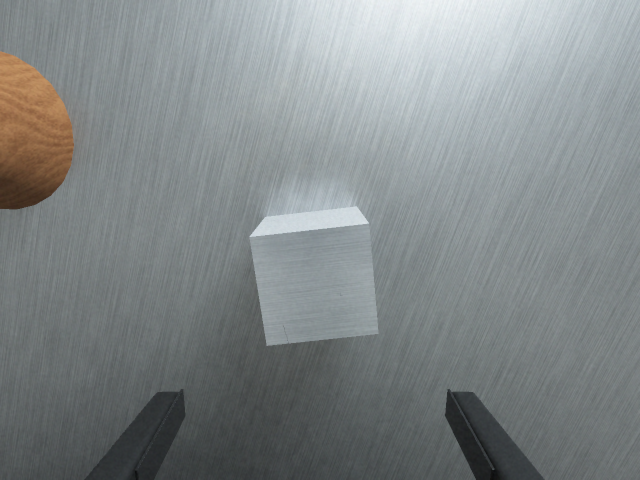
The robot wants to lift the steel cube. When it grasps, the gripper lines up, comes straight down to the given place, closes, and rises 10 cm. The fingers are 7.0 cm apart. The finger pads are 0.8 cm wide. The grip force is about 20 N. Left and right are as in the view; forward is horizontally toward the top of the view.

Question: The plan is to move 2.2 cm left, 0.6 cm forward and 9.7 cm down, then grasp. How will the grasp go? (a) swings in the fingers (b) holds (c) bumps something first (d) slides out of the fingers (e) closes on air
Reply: c

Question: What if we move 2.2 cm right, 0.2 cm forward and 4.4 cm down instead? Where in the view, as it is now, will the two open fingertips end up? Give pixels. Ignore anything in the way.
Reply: (280, 323) and (464, 324)
